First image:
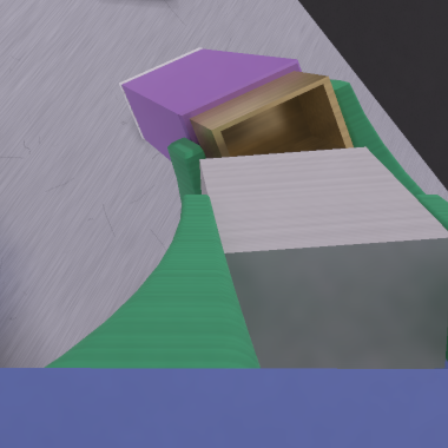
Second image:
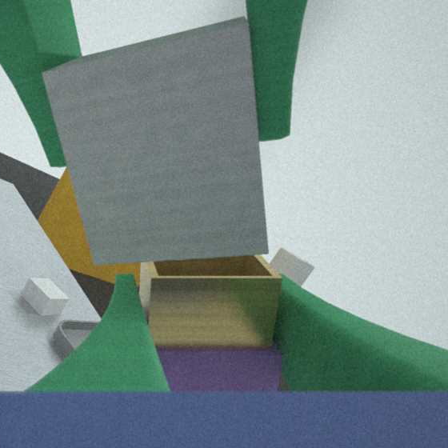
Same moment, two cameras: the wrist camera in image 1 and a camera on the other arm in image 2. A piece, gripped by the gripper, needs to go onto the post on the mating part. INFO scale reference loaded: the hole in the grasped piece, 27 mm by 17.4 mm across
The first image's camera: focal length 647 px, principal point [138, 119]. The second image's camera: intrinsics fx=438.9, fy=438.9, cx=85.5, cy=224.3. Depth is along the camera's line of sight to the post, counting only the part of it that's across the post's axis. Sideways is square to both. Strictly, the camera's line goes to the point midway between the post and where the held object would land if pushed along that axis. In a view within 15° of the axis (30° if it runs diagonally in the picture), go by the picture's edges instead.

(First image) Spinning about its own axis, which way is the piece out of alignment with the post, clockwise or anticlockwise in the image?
It's out clockwise.

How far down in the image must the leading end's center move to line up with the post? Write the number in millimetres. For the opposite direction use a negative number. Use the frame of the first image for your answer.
-11

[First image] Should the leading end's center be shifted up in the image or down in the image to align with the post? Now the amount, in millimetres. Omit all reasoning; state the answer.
Up, 11 mm

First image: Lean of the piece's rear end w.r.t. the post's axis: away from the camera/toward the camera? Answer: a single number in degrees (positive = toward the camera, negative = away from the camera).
6

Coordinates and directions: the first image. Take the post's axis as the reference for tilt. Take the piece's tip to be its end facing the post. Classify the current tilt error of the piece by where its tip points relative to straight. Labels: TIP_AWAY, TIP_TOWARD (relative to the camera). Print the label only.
TIP_AWAY

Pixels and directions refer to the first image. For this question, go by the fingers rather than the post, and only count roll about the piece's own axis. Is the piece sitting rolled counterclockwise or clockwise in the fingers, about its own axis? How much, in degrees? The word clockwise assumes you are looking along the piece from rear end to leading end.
Counterclockwise, 5°
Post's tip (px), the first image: [284, 139]
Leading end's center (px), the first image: [282, 203]
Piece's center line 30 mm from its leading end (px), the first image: [328, 295]
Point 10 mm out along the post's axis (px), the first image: [307, 149]
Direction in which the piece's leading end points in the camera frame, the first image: [0.01, -0.30, 0.96]
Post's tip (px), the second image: [206, 261]
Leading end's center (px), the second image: [181, 233]
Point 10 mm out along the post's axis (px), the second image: [210, 216]
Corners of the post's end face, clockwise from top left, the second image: [141, 246], [253, 246], [282, 278], [151, 278]
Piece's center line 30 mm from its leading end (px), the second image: [152, 69]
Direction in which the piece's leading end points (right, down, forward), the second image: [0.24, 0.89, 0.39]
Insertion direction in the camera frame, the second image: [0.00, 0.94, 0.33]
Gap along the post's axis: 9 mm
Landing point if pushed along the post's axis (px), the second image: [177, 277]
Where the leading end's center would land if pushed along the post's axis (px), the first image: [264, 191]
